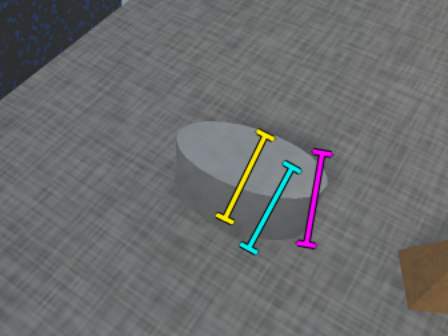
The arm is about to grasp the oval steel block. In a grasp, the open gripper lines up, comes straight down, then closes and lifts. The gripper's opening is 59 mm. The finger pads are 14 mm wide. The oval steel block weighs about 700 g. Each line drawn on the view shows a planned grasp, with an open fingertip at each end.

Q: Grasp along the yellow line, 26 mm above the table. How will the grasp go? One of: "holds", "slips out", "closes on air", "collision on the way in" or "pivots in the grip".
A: holds
